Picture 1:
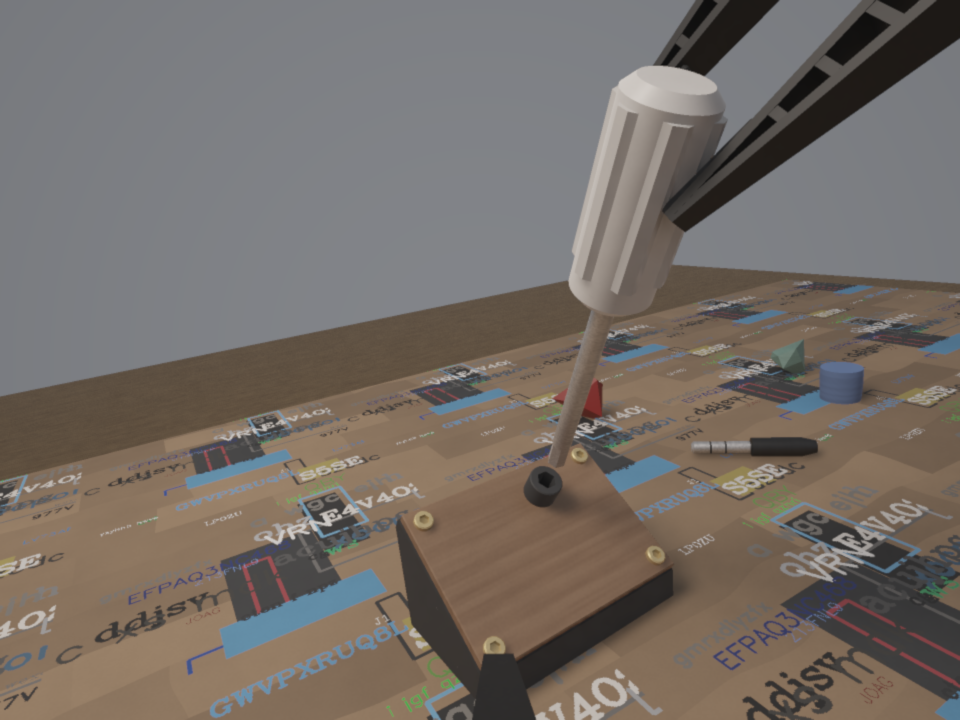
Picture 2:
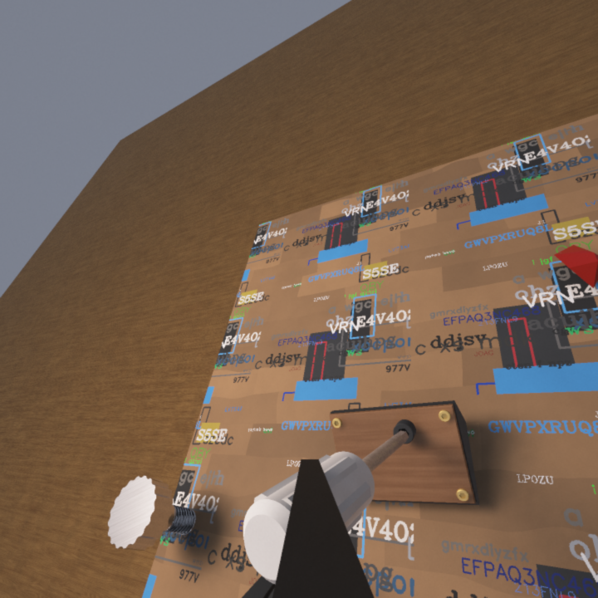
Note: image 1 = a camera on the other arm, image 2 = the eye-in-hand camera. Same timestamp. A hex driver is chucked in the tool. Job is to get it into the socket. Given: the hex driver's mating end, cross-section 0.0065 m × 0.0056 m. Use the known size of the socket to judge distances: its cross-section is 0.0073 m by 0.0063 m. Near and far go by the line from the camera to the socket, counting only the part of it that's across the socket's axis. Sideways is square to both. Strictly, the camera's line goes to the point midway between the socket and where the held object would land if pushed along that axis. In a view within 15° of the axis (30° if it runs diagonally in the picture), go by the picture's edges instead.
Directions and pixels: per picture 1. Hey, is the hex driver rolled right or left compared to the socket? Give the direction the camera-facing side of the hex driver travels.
left

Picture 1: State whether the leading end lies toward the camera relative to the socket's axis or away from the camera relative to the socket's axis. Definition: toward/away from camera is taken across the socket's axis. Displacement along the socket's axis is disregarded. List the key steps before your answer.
Picture 1: leading end at [556, 461], socket at [546, 479]
Picture 2: leading end at [403, 435], socket at [403, 433]
Let g be the gap along the axis, d the offset away from picture 1's camera, and s the offset to the right in picture 1
s ≈ -0.2 mm
In picture 1 it looks 7.2 mm out along the axis: 0.62 g + 0.78 d = 7.2
In picture 2 it looks 0.8 mm out along the axis: 0.39 g - 0.87 d + 0.3 s = 0.8
Solving: g = 8.2 mm, d = 2.7 mm
Answer: away

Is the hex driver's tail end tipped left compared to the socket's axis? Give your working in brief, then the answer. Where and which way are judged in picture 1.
Leading end at [556, 461]
50 mm back along its center line: [588, 358]
If it were straight, that would be at [608, 365]
The difference has a component of 21.4 px left
At about 3.41 px/mm, that's 21.4 / 3.41 = 6.3 mm
Its tail end leans asin(6.3 / 50) = 7° that way, so its leading end points right
Answer: yes
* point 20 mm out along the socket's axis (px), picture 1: [564, 447]
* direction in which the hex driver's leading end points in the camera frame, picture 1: [-0.11, 0.73, 0.67]
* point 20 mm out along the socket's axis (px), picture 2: [395, 446]
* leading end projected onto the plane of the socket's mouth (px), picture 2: [406, 431]
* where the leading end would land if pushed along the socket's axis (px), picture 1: [548, 474]

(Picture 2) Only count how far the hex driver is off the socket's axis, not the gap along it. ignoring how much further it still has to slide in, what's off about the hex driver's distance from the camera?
it's too close

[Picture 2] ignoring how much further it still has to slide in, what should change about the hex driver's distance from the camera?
make it farther
